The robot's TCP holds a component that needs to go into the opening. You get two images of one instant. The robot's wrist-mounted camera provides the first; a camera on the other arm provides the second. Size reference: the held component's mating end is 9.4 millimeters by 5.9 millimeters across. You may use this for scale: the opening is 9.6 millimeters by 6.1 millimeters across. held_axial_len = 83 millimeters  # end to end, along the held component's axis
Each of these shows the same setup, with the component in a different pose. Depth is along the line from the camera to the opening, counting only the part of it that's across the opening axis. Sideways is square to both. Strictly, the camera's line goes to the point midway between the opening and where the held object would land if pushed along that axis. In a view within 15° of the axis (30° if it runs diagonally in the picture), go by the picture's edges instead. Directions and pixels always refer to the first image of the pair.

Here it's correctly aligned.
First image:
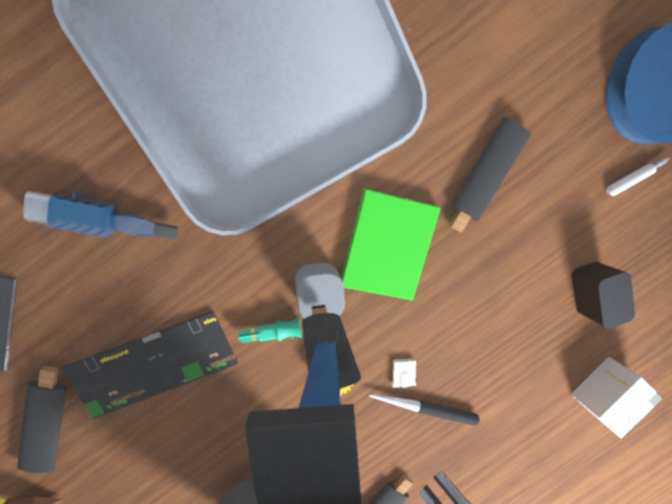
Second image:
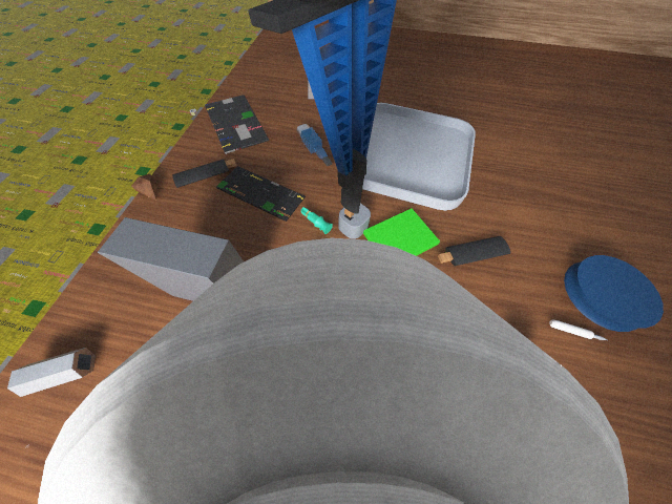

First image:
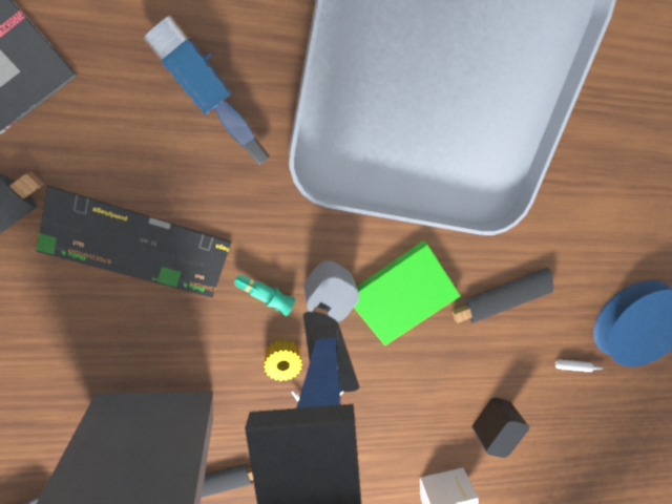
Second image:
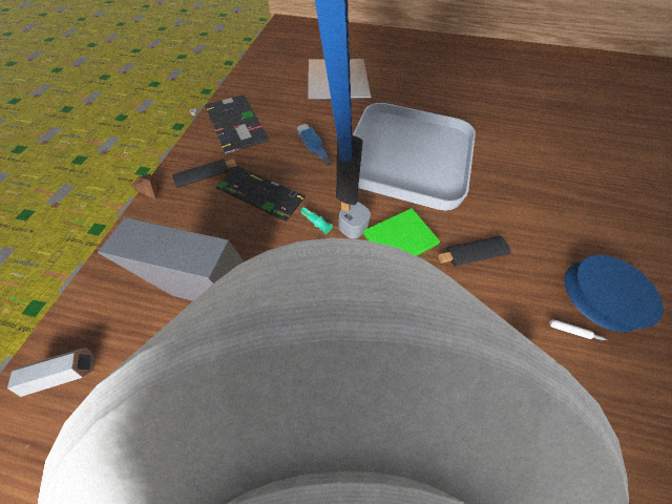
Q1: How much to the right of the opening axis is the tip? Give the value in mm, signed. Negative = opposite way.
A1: -3.7
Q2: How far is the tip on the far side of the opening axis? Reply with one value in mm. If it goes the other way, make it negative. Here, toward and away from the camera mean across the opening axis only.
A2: -3.5
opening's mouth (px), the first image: (323, 307)
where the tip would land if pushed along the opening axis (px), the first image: (317, 305)
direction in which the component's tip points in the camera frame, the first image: [-0.13, -0.25, 0.96]

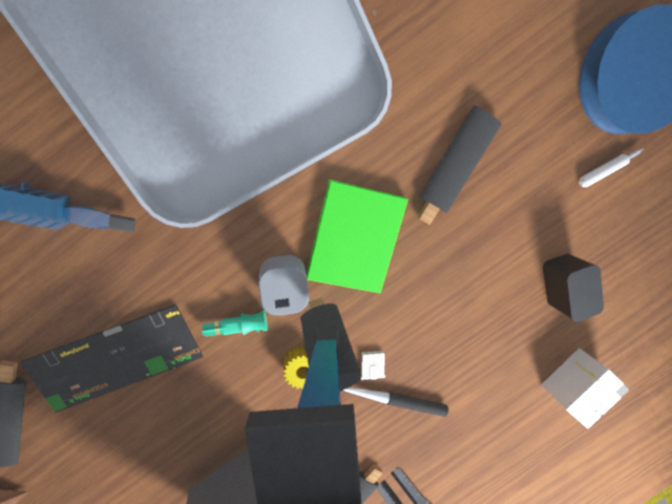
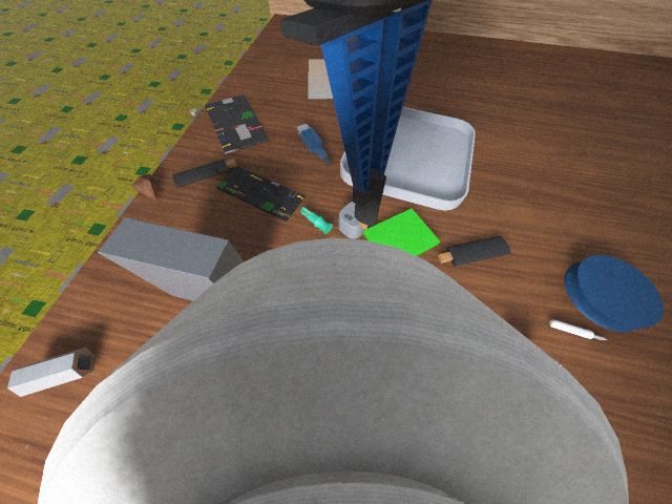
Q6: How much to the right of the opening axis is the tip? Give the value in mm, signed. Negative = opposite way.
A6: 22.7
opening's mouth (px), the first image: (281, 303)
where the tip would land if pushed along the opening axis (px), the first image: (315, 300)
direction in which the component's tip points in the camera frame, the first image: [-0.16, -0.35, 0.92]

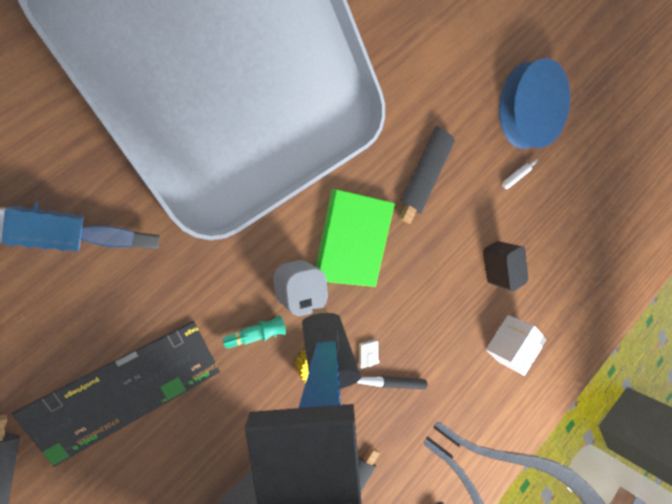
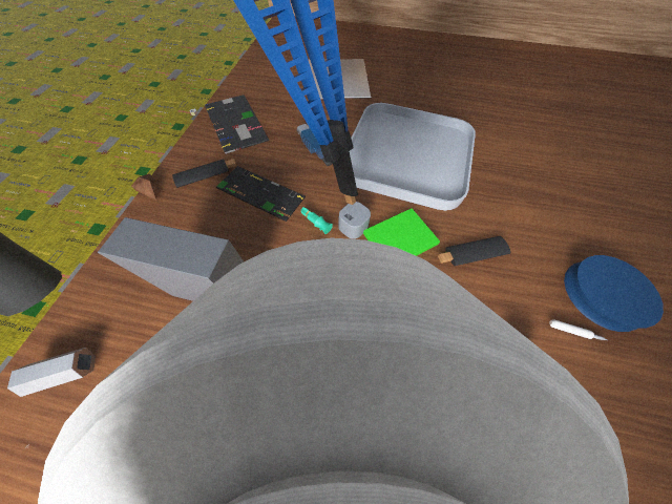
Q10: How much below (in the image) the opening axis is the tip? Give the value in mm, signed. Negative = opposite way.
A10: -1.1
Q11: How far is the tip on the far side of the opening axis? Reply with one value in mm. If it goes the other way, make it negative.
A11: -1.7
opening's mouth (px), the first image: (305, 303)
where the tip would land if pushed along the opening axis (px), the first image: (305, 301)
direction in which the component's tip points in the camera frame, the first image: [-0.13, -0.25, 0.96]

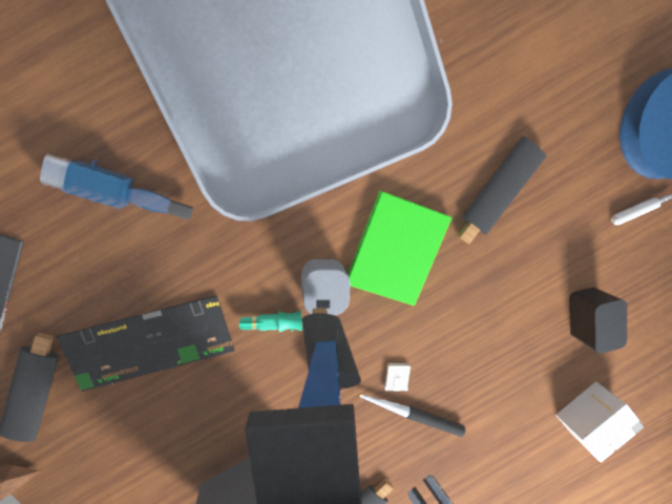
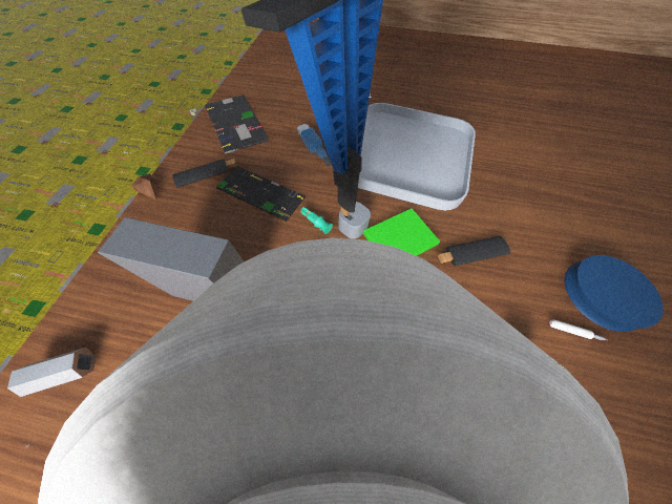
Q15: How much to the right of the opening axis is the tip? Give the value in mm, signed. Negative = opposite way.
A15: -3.8
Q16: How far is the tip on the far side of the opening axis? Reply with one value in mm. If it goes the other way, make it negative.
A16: 2.0
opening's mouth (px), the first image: (323, 304)
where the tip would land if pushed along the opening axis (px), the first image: (318, 308)
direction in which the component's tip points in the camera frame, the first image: [-0.13, -0.25, 0.96]

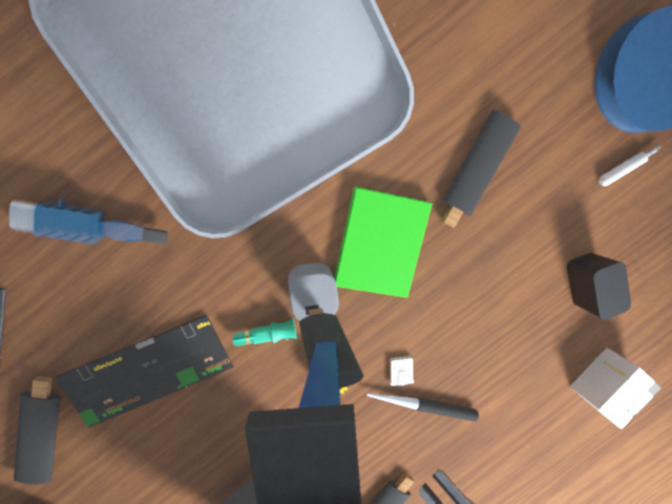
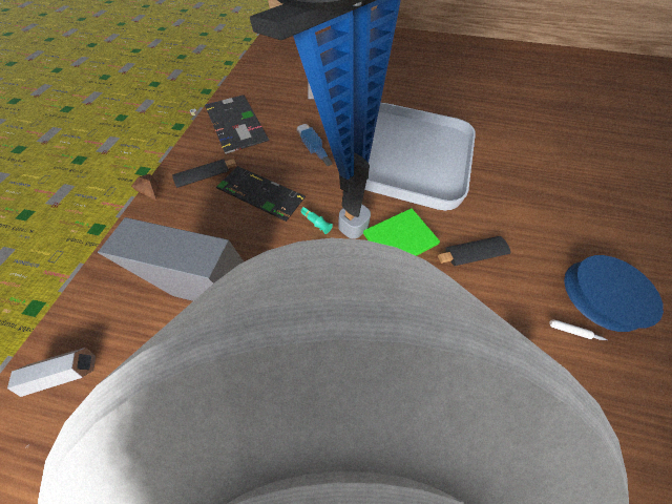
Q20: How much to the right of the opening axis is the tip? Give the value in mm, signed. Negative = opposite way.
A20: 1.7
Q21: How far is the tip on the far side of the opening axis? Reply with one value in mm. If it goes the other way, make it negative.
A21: 1.4
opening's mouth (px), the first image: (312, 309)
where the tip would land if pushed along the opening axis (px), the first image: (315, 311)
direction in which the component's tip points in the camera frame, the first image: [-0.18, -0.24, 0.95]
